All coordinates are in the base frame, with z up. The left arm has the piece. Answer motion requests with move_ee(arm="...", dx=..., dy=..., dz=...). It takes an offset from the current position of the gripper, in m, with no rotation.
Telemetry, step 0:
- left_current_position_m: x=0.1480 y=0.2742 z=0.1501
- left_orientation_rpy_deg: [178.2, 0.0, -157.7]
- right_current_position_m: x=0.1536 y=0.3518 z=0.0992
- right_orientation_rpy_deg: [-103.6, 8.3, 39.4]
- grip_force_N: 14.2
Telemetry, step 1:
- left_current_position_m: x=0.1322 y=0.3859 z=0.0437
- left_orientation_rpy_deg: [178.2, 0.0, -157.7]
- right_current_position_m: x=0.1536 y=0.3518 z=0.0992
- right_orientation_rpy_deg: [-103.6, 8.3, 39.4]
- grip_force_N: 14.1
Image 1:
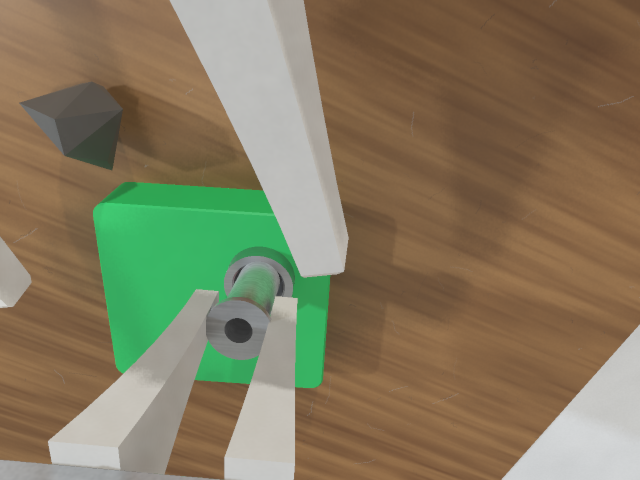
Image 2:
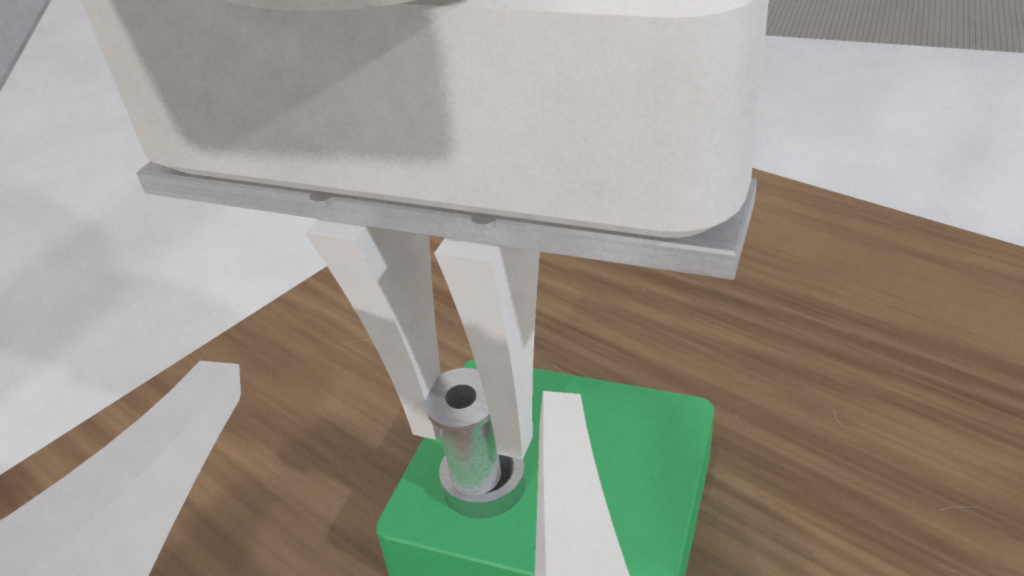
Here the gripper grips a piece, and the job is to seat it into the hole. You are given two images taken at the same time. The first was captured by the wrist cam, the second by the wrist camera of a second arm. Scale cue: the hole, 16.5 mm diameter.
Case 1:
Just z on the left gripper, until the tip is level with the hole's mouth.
move_ee(arm="left", dx=0.0000, dy=0.0000, dz=-0.0008)
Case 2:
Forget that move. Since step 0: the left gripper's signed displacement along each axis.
x=-0.0158 y=0.1117 z=-0.1064
